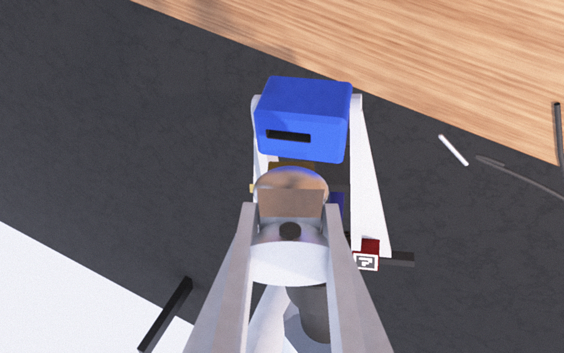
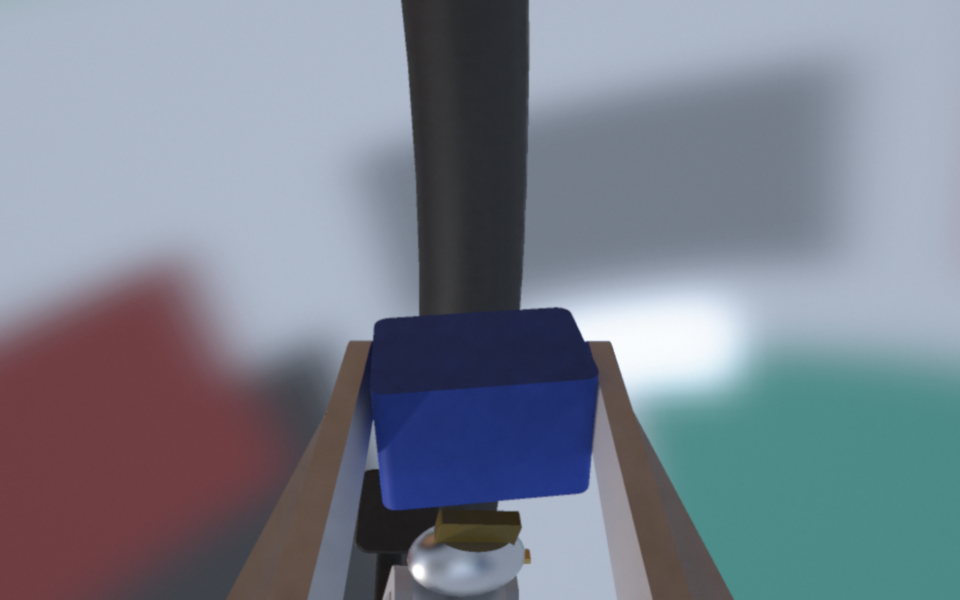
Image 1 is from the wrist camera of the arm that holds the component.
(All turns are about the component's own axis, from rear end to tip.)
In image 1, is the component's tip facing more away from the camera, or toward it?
Away
